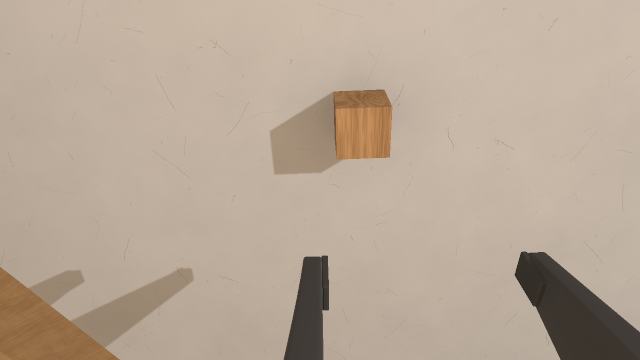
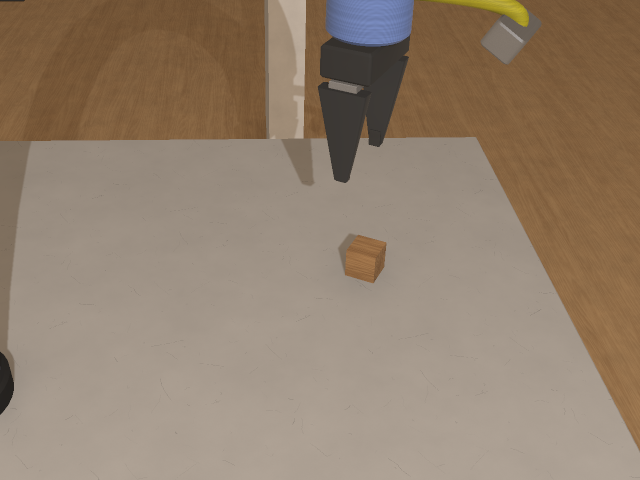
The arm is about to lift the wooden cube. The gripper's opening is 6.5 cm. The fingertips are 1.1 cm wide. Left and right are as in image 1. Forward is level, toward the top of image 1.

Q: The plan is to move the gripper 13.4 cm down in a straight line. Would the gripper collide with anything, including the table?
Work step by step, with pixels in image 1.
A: Path of the gripper's tip: (422, 264) to (374, 120)
Height above the table: 12.3 cm to -1.1 cm
After 12.4 cm, a finger hits the table at (321, 120).
Answer: Yes
